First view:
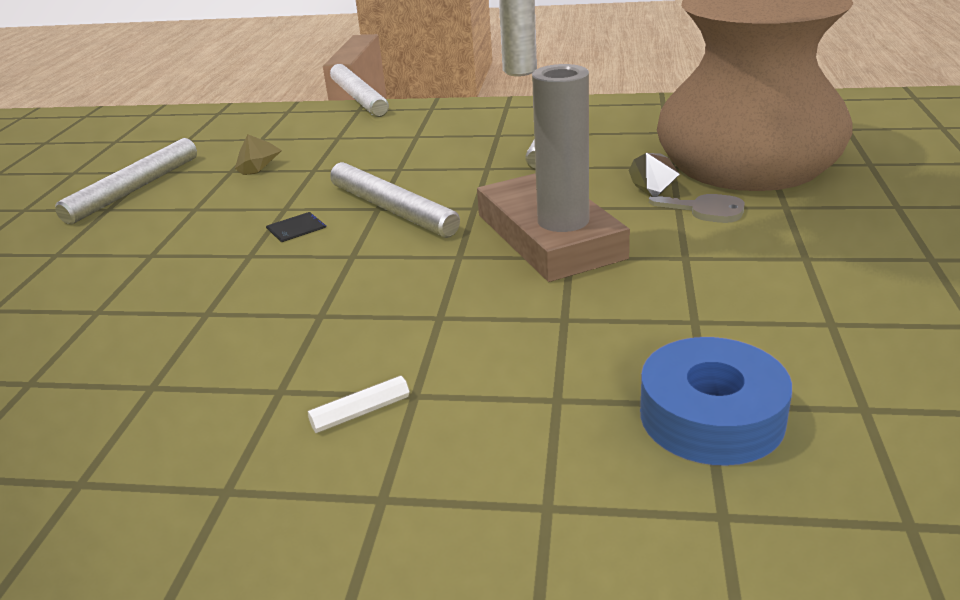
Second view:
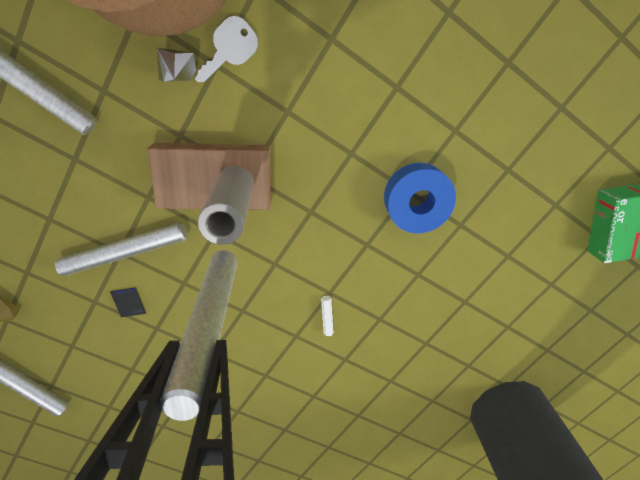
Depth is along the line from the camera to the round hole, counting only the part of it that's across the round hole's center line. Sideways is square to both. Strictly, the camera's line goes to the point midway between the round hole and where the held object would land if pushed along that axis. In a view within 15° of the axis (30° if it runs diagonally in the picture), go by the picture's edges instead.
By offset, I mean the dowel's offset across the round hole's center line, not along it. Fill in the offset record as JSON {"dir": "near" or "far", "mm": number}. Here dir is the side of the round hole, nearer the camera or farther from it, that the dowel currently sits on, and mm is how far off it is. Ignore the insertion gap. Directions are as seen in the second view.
{"dir": "far", "mm": 16}

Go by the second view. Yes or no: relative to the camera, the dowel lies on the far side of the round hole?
Yes

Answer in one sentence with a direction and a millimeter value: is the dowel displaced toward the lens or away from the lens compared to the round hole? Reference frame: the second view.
It is displaced 16 mm away from the lens.

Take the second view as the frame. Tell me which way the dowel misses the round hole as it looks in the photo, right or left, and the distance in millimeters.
Right, 7 millimeters
